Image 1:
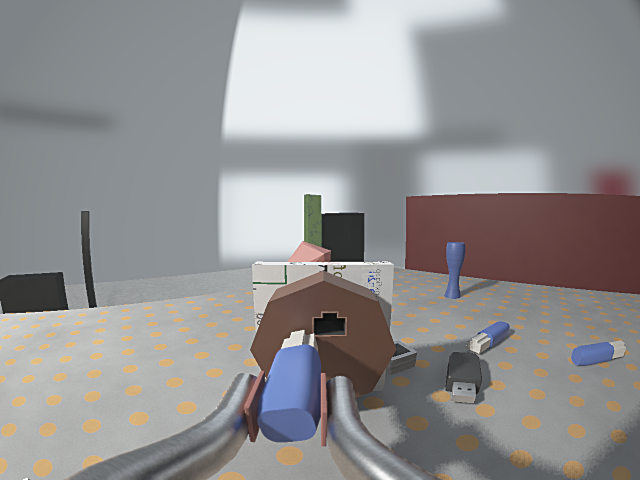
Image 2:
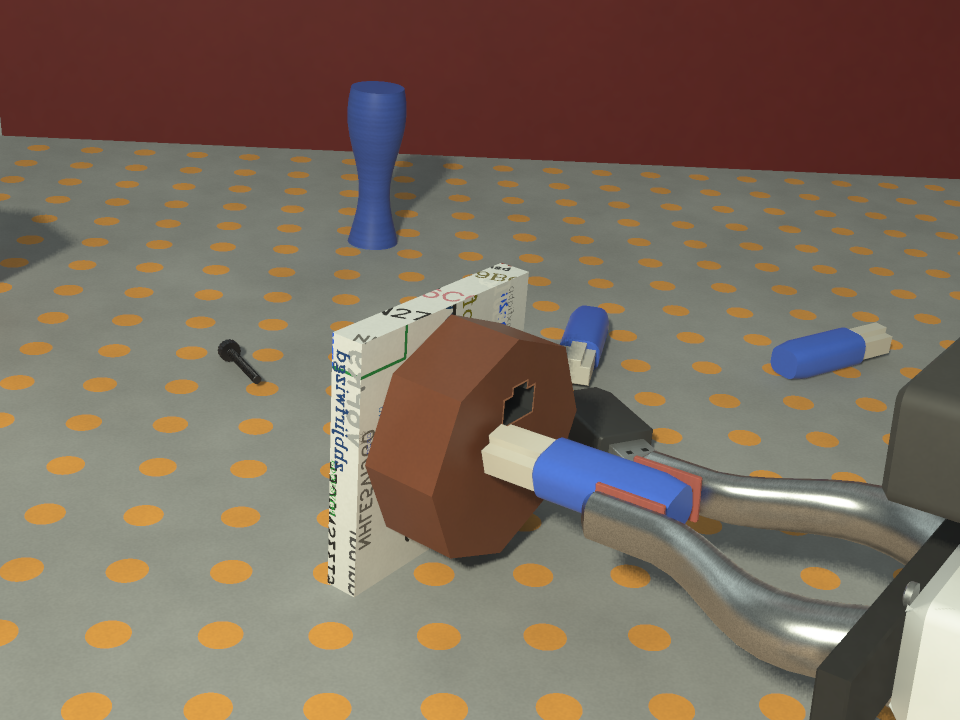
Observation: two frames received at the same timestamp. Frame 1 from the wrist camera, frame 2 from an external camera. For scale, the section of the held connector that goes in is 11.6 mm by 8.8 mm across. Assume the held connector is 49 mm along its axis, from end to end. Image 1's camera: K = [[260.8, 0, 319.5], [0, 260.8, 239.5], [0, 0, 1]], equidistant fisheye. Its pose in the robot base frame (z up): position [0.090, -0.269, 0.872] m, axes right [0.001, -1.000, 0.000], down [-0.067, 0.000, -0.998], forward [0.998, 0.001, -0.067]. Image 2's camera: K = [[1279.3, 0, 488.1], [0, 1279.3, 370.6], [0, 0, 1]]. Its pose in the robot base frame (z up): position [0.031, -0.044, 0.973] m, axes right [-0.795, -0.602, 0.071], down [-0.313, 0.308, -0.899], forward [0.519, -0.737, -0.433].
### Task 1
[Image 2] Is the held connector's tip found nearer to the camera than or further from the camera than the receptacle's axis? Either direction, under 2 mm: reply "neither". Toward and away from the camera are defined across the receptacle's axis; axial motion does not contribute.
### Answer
nearer

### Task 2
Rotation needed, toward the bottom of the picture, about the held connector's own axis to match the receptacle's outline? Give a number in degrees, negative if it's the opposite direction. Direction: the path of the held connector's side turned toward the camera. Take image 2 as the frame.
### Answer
-13

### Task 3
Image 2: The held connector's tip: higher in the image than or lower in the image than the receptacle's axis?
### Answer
lower

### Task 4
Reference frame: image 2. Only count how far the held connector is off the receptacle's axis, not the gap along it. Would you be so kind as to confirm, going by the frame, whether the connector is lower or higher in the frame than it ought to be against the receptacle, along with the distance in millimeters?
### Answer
Lower, 11 mm

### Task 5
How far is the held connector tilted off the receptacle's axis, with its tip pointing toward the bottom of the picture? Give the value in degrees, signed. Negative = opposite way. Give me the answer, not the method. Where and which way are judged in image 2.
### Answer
3

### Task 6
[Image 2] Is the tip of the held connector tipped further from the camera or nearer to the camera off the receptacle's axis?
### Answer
further

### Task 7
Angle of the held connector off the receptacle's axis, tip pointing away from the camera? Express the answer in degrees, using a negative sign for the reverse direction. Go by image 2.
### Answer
2
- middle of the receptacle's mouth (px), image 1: x=329, y=326
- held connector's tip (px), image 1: x=301, y=343
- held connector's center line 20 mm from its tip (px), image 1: x=297, y=367
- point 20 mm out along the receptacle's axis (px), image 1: x=331, y=351
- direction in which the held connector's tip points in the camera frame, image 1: [0.00, 0.00, 1.00]
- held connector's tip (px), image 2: x=496, y=448
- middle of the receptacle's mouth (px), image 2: x=518, y=406
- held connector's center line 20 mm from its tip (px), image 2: x=567, y=473
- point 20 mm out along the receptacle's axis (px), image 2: x=588, y=434
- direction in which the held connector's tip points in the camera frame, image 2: [-0.80, -0.25, 0.55]
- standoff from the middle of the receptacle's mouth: 2 mm
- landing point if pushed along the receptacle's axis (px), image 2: x=489, y=445
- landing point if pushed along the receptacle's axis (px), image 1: x=301, y=341

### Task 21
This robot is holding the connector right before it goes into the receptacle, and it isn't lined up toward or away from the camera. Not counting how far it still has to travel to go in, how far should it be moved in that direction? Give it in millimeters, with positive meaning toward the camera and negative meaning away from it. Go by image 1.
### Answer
+7 mm

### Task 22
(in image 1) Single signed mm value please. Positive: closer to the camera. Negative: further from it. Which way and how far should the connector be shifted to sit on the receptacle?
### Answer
7

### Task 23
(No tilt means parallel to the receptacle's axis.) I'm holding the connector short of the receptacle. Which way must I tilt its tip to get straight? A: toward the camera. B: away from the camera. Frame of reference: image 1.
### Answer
A

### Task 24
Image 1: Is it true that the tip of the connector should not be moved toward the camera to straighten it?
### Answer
No
